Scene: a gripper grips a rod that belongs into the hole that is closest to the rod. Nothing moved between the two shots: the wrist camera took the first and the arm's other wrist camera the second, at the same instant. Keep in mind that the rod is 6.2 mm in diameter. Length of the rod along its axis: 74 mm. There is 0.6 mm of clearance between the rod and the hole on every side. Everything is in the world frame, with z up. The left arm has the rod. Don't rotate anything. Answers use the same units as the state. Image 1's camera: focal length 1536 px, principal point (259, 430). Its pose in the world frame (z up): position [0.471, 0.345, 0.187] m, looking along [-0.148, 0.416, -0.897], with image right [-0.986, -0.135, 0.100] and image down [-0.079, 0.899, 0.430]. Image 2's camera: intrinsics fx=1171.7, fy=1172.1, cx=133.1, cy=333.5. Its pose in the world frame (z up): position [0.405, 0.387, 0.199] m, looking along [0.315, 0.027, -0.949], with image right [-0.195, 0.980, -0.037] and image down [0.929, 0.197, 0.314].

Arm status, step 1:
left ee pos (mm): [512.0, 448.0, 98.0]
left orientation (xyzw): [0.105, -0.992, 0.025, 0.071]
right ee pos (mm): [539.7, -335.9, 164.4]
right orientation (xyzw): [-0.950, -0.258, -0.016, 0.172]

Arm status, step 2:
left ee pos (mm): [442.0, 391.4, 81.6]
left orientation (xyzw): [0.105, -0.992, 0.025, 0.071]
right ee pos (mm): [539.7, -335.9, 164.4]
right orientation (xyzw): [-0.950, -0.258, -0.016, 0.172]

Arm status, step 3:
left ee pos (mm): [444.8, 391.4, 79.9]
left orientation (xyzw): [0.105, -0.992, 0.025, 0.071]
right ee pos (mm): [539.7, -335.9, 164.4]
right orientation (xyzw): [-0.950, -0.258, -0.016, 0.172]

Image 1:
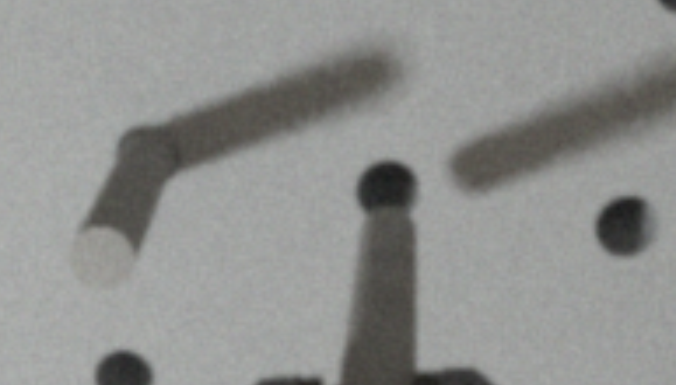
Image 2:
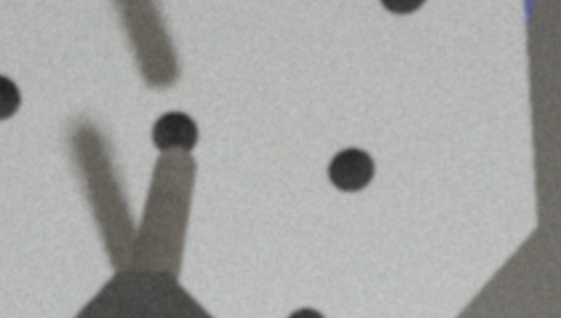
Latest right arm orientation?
[-0.950, -0.258, -0.016, 0.172]
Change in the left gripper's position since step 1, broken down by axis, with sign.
[-67.2, -56.6, -18.1]
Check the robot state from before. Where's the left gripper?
[444.8, 391.4, 79.9]
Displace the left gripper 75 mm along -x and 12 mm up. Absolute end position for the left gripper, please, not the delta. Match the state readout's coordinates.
[369.8, 391.4, 91.9]
